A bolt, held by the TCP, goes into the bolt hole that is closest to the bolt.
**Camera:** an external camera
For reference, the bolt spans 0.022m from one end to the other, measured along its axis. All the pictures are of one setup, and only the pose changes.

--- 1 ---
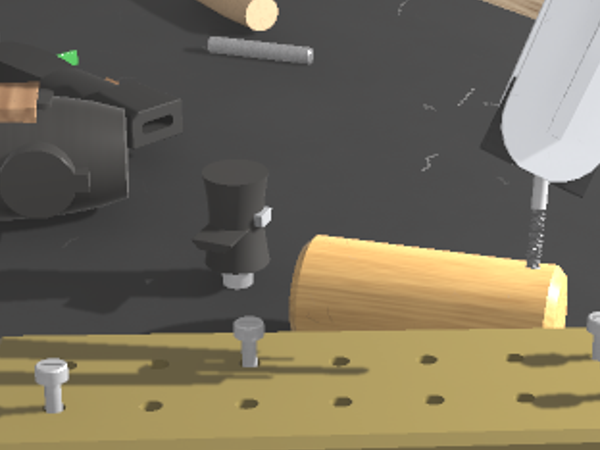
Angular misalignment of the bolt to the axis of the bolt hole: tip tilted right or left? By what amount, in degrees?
3.1° left

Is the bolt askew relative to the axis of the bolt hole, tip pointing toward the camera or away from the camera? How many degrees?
17.9° toward

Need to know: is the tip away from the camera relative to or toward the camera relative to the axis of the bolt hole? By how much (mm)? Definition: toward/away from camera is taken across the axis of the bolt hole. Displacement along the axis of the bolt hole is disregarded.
1 mm toward
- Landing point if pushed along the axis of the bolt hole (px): (528, 360)

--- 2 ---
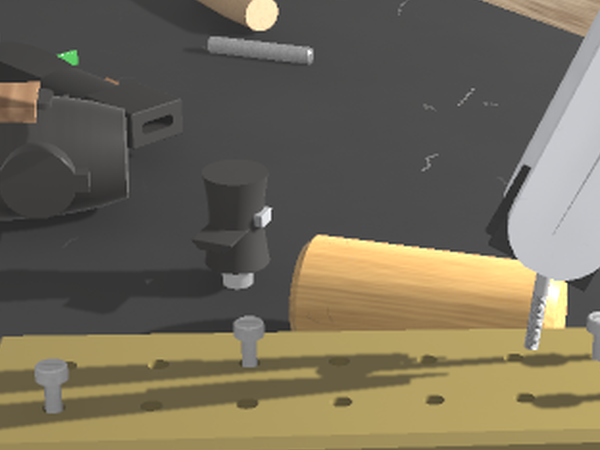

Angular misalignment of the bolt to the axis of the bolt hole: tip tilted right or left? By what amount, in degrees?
6.5° left

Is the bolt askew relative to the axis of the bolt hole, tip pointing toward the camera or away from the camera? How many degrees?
1.1° toward

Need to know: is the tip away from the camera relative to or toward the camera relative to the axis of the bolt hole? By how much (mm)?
0 mm
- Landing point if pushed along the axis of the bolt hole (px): (530, 358)

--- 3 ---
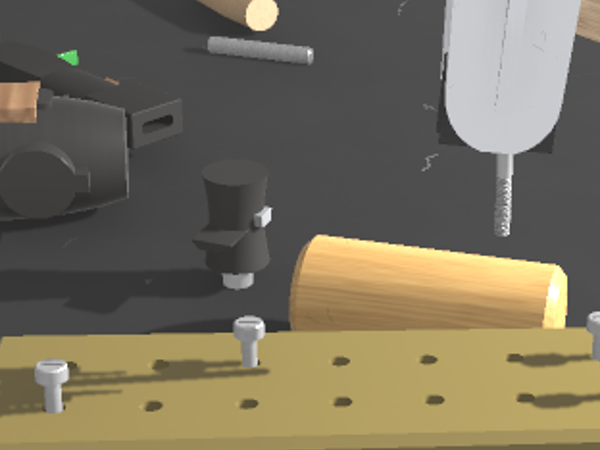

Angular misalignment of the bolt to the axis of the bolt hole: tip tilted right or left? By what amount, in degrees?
0.2° right

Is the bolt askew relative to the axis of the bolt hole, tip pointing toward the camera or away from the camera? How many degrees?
0.7° toward

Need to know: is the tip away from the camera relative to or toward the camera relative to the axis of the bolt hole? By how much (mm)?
0 mm
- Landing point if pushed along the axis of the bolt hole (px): (497, 357)

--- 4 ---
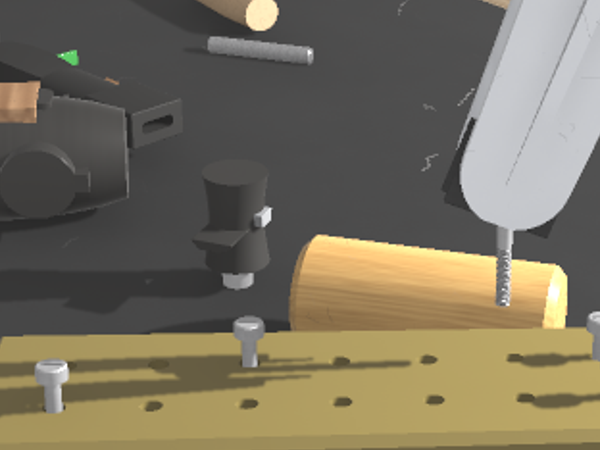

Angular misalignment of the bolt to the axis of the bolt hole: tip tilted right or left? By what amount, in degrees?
0.5° right

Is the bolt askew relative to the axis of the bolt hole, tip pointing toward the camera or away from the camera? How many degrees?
4.9° toward

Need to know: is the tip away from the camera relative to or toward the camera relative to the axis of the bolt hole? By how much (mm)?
0 mm
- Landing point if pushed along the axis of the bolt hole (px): (500, 357)

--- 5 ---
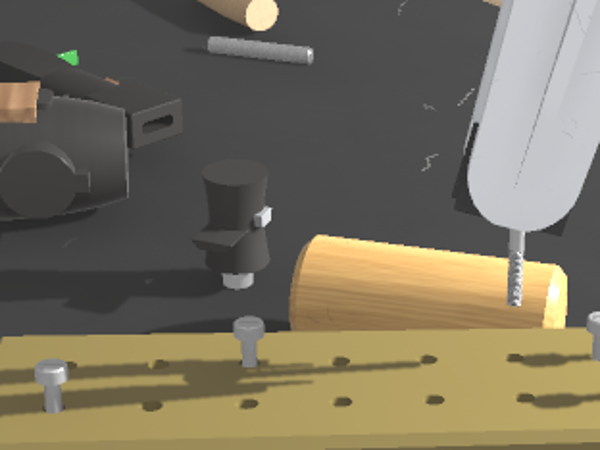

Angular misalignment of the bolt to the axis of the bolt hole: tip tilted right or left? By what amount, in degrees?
0.0°

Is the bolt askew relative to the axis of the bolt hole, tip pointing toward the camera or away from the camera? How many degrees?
0.1° toward

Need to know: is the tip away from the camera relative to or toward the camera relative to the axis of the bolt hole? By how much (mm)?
0 mm
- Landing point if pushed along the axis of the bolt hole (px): (511, 358)

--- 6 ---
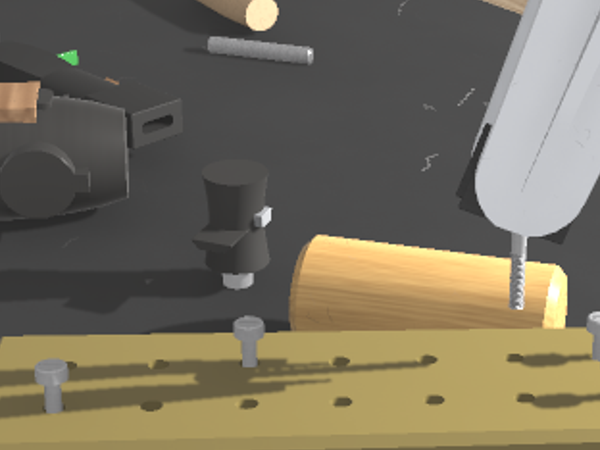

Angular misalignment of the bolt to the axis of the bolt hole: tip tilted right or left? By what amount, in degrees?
0.0°

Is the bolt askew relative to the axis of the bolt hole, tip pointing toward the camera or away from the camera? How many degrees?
0.0°

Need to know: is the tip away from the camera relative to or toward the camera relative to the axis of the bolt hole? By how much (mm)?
0 mm
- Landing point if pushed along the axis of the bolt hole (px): (513, 358)
